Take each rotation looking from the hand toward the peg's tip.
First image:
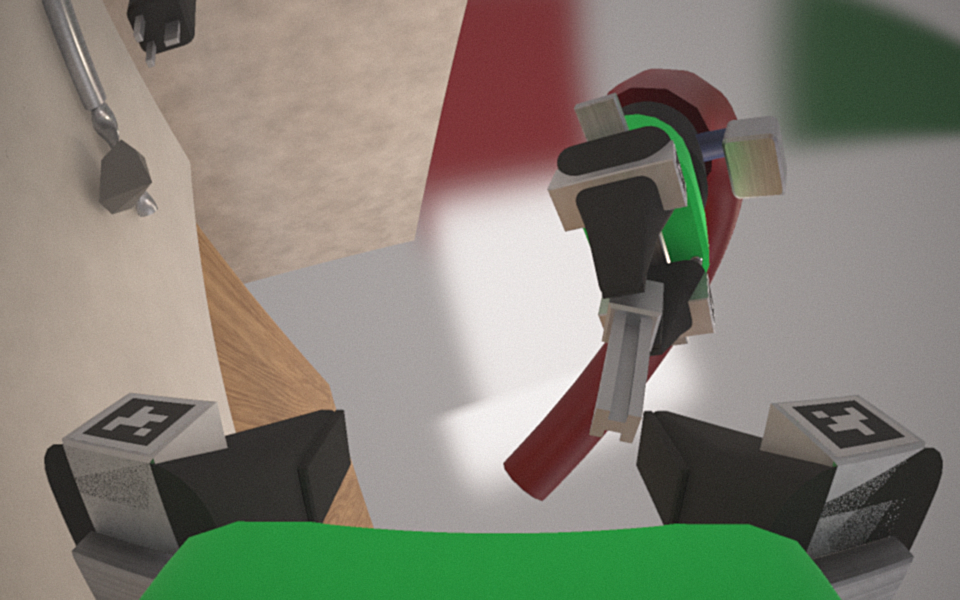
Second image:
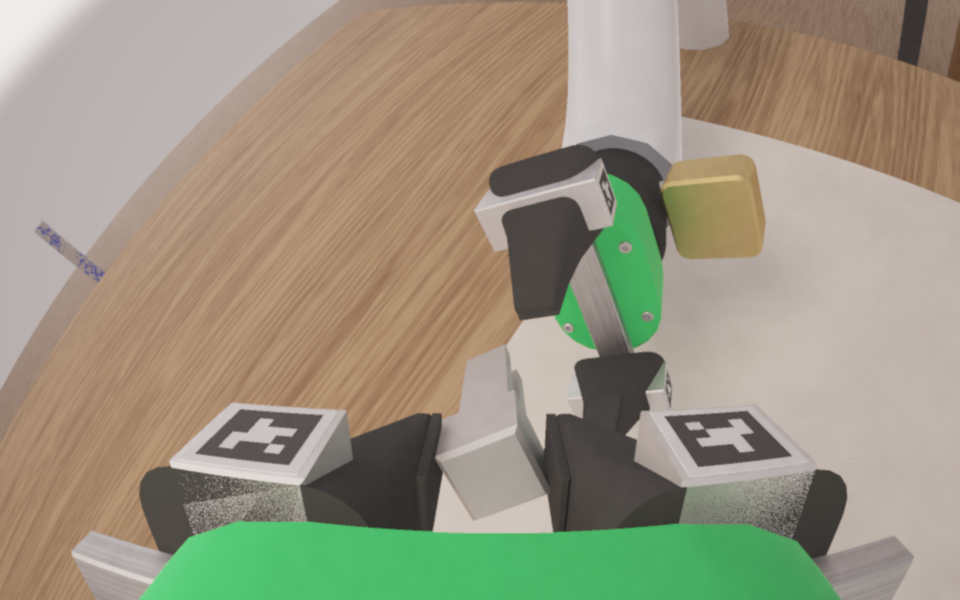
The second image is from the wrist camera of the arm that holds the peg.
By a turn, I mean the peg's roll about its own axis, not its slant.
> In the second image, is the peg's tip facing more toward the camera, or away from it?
Away
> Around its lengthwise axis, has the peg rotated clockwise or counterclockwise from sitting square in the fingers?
Counterclockwise
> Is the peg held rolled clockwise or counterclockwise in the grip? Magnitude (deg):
Counterclockwise, 25 degrees
